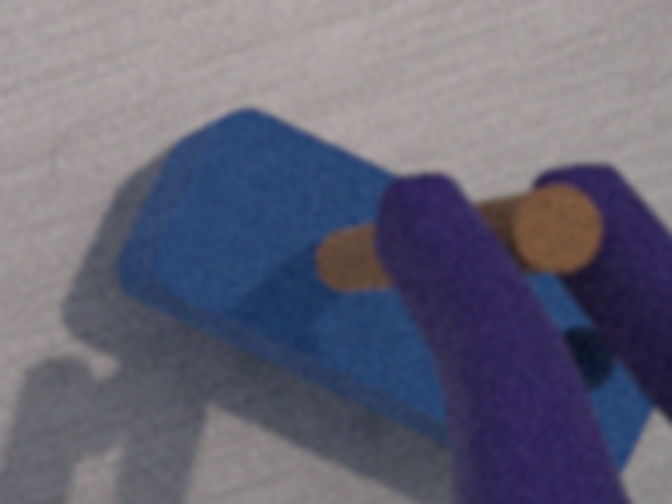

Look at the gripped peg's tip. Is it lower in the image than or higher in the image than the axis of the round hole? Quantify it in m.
0.0125 m higher
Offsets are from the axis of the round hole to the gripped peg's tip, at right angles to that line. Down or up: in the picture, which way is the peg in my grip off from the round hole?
up
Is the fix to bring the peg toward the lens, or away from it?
Away from the lens, 28.5 mm.
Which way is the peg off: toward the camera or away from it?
Toward the camera, 28.5 mm.
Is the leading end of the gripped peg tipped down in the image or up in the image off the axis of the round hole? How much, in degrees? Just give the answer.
0.3° down
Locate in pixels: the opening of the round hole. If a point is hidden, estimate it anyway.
(581, 360)
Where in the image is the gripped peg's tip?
(347, 260)
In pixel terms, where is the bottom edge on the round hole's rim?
(582, 394)
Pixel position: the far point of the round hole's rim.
(615, 359)
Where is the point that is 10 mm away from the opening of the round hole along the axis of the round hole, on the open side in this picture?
(621, 361)
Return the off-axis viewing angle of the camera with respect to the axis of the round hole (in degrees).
24.1
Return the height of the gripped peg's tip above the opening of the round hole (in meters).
0.0051
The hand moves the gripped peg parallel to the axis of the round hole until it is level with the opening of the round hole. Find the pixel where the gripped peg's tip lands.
(333, 262)
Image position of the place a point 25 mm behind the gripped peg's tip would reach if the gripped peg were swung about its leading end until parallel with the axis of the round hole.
(426, 250)
